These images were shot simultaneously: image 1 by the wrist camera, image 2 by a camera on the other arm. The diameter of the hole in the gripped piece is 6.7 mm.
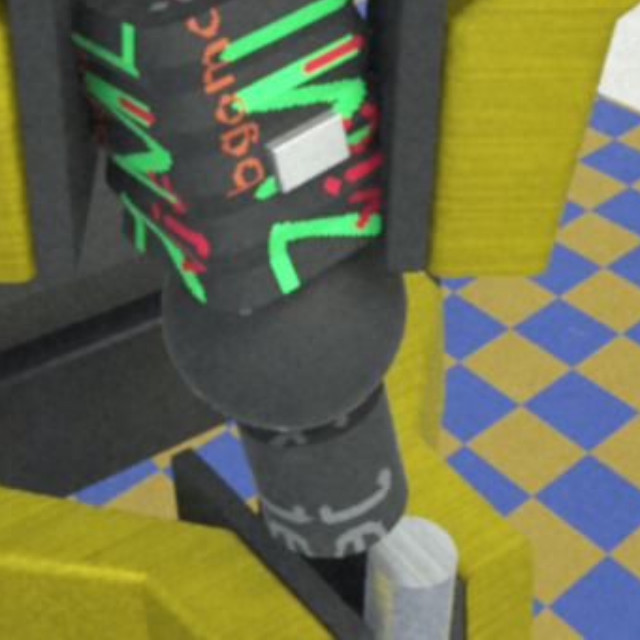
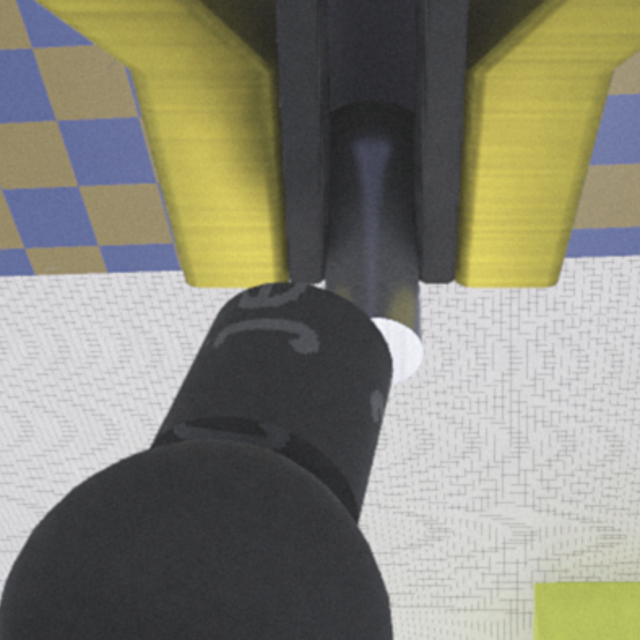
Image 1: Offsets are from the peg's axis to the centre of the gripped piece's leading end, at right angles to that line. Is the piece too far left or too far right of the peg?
left
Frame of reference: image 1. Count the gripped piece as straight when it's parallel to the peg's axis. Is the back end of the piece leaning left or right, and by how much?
Left, 13°
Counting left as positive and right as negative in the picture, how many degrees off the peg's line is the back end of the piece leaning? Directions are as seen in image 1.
13°
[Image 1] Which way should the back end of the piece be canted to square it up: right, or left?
It should be canted right.
